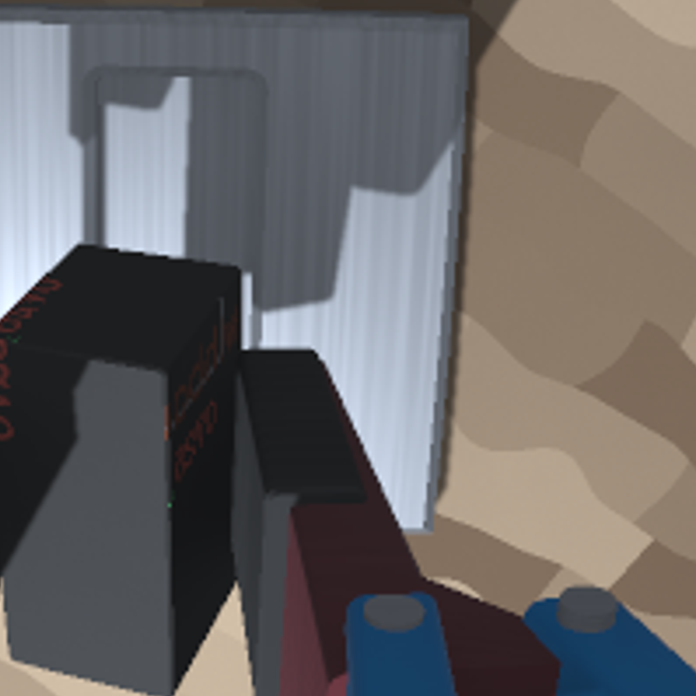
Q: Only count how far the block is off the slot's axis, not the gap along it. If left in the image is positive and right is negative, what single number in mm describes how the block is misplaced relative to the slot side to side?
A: -3.7 mm
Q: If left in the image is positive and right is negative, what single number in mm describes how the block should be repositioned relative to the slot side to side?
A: +3.7 mm
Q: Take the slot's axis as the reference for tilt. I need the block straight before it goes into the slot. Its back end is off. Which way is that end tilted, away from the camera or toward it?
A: Away from the camera.
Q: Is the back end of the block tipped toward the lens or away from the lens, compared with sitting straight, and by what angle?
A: Away from the lens, 11.5°
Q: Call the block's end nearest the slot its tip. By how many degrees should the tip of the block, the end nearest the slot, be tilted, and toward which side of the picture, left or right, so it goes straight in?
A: 13.7° to the left
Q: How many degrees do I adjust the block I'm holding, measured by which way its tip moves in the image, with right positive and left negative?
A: -13.7°
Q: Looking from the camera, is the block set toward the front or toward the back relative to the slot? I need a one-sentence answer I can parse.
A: It is set toward the back.
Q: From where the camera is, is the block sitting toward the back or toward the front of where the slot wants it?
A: back
